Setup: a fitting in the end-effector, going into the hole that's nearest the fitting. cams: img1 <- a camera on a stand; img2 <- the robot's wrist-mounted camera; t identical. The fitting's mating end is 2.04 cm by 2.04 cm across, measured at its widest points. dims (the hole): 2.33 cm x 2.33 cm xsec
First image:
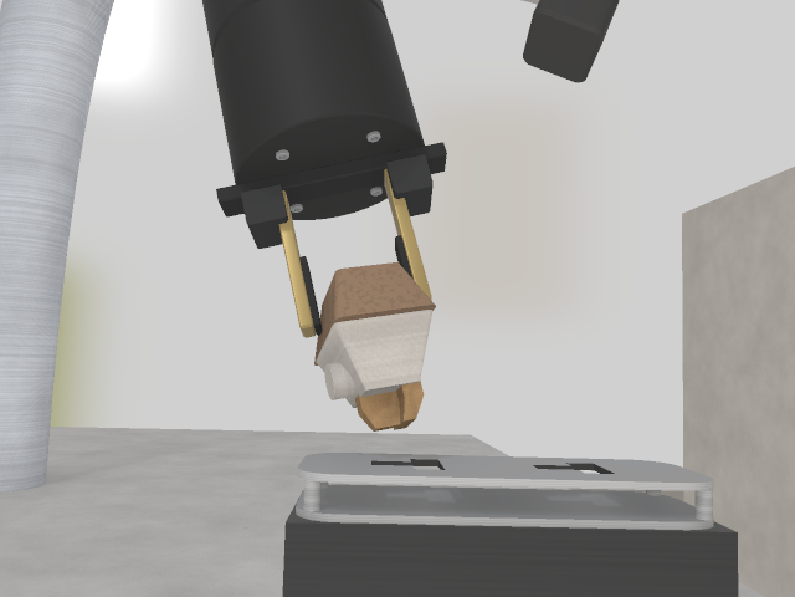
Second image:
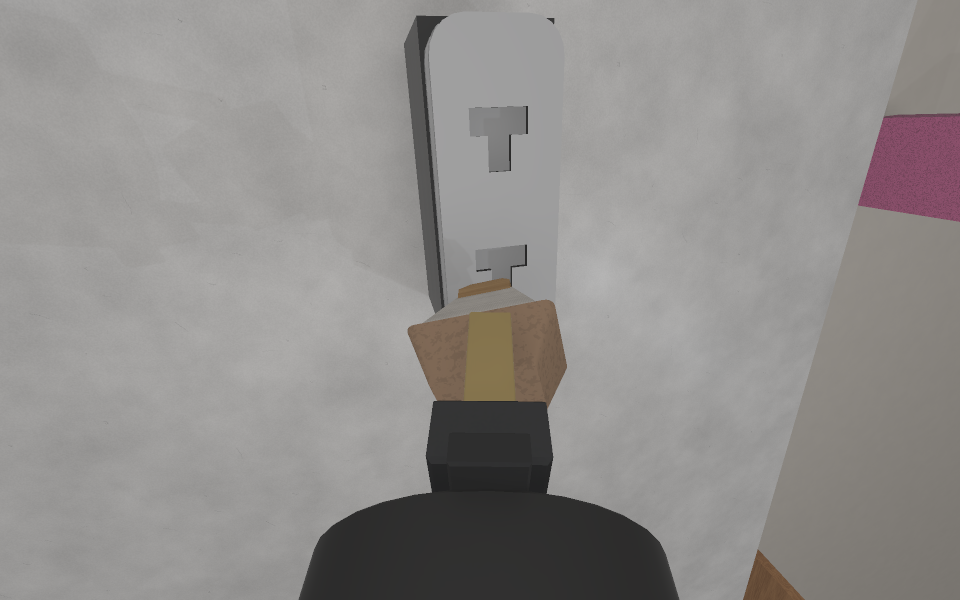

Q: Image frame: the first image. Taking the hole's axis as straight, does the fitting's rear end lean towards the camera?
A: no
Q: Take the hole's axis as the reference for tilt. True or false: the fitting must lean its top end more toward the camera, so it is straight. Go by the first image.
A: True
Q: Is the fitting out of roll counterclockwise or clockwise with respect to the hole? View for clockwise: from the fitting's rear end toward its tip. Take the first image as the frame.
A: counterclockwise
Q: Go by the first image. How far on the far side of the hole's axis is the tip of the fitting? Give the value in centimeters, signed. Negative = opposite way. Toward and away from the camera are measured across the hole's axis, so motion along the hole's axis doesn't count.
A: 0.85
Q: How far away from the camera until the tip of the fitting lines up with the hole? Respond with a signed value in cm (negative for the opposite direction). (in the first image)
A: -0.85
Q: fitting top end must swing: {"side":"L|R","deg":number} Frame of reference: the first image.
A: {"side":"R","deg":15}
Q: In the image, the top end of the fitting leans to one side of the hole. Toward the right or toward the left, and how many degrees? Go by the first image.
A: Toward the left, 15°
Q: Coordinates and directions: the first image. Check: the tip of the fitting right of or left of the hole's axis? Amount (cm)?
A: 0.49 cm left
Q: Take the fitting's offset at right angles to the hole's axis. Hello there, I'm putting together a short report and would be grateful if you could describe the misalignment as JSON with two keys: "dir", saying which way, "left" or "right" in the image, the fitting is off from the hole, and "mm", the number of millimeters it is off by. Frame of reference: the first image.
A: {"dir": "left", "mm": 4.9}
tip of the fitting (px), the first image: [393, 426]
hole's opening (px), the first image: [406, 463]
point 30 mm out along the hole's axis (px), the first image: [409, 372]
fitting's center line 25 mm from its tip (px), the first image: [376, 358]
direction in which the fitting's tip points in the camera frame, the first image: [0.23, 0.91, -0.34]
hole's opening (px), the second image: [502, 272]
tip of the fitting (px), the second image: [490, 293]
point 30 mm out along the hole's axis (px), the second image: [525, 297]
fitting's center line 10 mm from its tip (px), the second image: [490, 309]
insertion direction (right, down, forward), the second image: [-0.25, -0.38, 0.89]
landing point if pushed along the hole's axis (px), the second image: [483, 284]
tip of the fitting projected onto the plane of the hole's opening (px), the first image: [392, 459]
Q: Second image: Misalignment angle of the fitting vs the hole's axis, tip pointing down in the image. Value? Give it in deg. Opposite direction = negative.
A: -15
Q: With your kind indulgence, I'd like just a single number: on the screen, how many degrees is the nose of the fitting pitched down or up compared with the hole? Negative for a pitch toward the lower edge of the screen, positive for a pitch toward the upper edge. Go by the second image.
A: +15°
